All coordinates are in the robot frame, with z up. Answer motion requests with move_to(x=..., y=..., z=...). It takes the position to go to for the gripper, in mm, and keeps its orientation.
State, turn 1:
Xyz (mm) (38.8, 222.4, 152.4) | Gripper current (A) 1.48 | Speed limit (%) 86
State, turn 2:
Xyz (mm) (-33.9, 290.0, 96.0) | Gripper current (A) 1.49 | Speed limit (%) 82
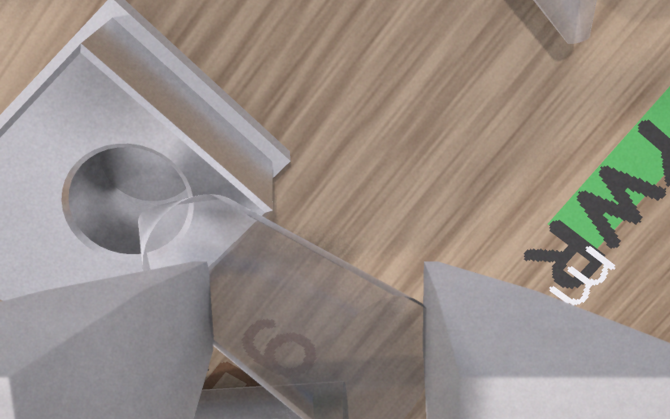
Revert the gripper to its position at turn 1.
move_to(x=38.8, y=222.4, z=152.4)
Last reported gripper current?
1.49 A
